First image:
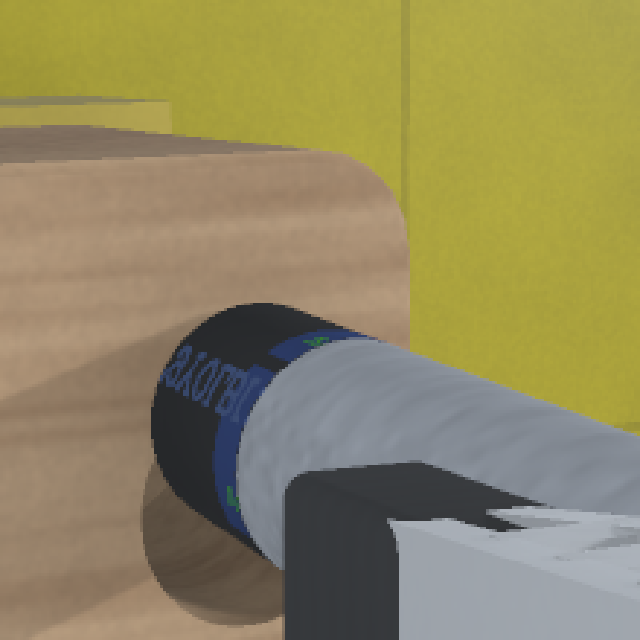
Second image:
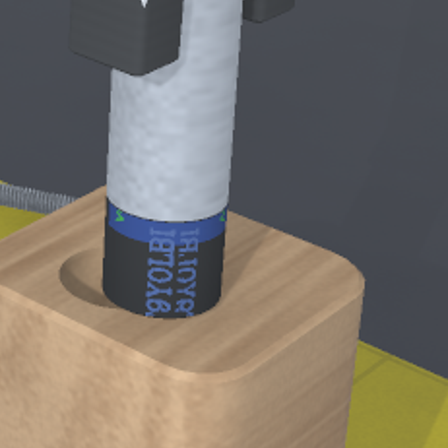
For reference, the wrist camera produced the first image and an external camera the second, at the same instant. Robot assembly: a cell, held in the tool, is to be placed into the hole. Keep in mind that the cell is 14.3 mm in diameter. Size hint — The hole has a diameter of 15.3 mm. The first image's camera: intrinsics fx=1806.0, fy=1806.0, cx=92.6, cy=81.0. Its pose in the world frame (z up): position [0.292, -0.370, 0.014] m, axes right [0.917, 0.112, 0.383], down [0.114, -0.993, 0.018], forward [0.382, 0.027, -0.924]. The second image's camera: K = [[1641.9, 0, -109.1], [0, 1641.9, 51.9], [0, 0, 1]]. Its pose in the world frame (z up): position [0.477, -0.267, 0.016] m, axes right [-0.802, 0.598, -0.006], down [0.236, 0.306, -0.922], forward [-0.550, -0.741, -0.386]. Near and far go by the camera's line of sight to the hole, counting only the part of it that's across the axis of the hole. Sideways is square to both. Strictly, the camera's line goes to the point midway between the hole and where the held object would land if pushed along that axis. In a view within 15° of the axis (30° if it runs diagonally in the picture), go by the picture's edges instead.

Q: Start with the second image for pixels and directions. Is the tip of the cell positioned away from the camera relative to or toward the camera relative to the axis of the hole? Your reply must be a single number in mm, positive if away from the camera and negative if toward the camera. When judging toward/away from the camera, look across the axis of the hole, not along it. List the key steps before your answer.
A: The second image: tip at (160, 292), hole at (120, 276)
The first image: tip at (252, 412), hole at (249, 507)
Let g be the gap along the axis, d the offset away from the second image's camera, and s the offset to the right in the second image
s ≈ 5.0 mm
In the second image it looks -1.5 mm out along the axis: 0.86 g + 0.5 d - 0.01 s = -1.5
In the first image it looks -5.4 mm across the axis (down is positive): 0.91 d - 0.41 s = -5.4
Solving: g = 0.5 mm, d = -3.7 mm
=> -3.7

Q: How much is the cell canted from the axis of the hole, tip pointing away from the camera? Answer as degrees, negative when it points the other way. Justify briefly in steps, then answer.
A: Tip at (160, 292)
20 mm back along its center line: (170, 140)
If it were straight, that would be at (170, 143)
The difference has a component of 3.5 px away from the camera
At about 3.68 px/mm, that's 3.5 / 3.68 = 1.0 mm
Its tail end leans asin(1.0 / 20) = 3° that way, so its tip points toward the camera
=> -3

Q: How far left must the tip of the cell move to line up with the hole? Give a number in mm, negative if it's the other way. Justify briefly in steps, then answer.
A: Tip at (160, 292), hole at (120, 276)
Gap along the axis ≈ 0.5 mm
Pushed straight in, it lands at (160, 295)
Its miss has a component of 41.2 px right
Scale that way ≈ 8.23 px/mm
Offset = 41.2 / 8.23 = 5.0 mm
=> 5.0
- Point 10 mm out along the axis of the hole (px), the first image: (328, 547)
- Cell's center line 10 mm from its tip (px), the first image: (325, 450)
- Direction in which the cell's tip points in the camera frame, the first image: [-0.35, -0.05, 0.94]
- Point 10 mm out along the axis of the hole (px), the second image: (124, 205)
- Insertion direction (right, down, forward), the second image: [0.01, 0.92, 0.39]
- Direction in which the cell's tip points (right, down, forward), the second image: [0.00, 0.94, 0.34]
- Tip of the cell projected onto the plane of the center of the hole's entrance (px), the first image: (248, 411)
